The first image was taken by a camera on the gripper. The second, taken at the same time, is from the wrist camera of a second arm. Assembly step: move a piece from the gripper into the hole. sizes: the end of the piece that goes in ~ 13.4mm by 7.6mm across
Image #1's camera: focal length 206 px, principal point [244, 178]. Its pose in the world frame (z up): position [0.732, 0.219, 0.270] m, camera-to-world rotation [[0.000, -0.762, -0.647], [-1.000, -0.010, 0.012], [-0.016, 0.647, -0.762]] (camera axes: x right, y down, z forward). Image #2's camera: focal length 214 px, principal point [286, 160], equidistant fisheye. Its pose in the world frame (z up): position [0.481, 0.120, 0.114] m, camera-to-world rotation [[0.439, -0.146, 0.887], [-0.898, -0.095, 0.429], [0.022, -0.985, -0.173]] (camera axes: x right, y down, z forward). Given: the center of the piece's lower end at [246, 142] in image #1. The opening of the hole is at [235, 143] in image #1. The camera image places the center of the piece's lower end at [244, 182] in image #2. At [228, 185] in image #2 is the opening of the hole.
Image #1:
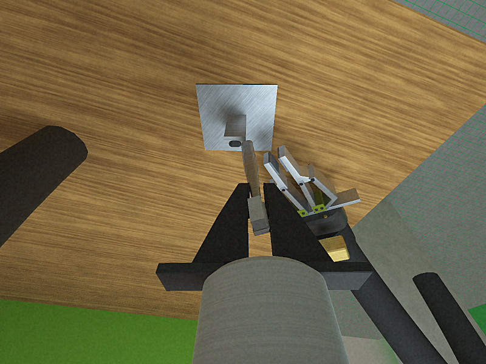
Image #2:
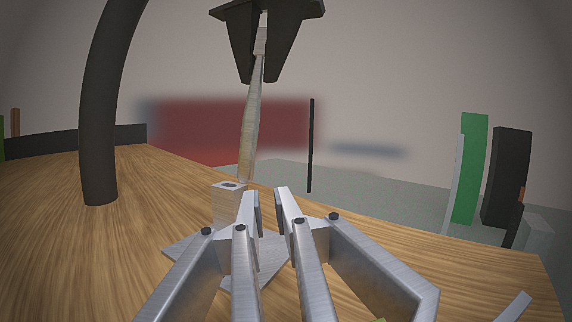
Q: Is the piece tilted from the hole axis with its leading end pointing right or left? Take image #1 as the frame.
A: left
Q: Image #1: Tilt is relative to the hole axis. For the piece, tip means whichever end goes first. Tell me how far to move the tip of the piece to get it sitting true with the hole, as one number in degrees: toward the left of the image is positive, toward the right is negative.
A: -4.7°
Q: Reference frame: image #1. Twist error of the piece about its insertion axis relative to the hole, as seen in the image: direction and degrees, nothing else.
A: counterclockwise 18.1°
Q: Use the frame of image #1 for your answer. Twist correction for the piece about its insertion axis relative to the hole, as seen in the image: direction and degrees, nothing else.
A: clockwise 18.1°
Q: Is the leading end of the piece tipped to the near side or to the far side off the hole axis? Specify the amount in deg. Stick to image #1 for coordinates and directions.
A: 4.1° to the far side
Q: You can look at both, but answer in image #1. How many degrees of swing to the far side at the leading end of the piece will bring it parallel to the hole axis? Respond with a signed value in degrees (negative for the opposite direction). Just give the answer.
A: -4.1
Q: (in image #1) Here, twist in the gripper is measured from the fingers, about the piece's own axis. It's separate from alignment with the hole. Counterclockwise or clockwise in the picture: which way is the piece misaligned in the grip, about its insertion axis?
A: counterclockwise
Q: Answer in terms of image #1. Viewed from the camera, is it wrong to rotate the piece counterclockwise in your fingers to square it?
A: Yes
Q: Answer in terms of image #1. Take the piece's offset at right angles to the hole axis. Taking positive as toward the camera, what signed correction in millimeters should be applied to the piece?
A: -4.8 mm
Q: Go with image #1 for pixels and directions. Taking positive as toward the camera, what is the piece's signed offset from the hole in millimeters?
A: +4.8 mm
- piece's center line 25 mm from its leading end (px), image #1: [248, 153]
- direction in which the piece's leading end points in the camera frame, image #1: [-0.07, -0.59, 0.80]
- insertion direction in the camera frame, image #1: [0.02, -0.65, 0.76]
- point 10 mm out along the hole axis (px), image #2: [228, 173]
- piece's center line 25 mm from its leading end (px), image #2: [247, 151]
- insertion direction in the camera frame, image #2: [-0.02, 0.98, 0.17]
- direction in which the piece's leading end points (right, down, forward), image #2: [-0.13, 0.98, 0.15]
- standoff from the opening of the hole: 3.3 mm
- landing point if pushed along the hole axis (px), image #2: [244, 186]
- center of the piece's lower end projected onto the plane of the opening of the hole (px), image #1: [246, 140]
